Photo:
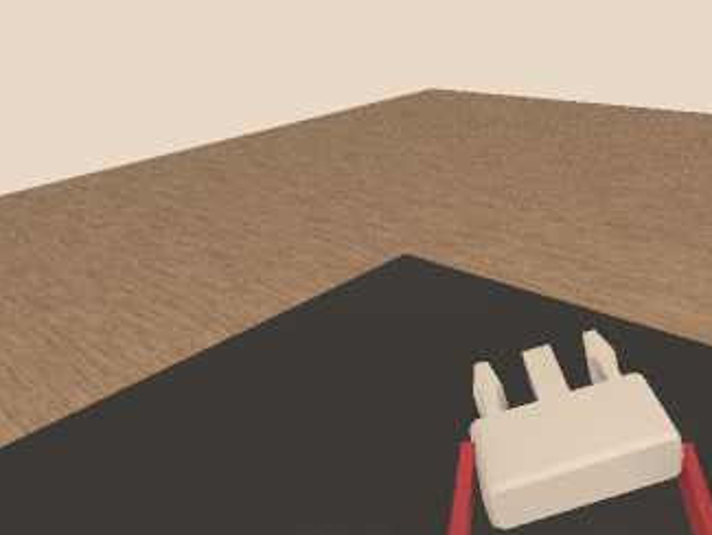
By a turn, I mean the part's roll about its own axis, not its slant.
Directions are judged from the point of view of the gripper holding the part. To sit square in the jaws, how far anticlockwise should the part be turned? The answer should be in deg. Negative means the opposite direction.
-11.9
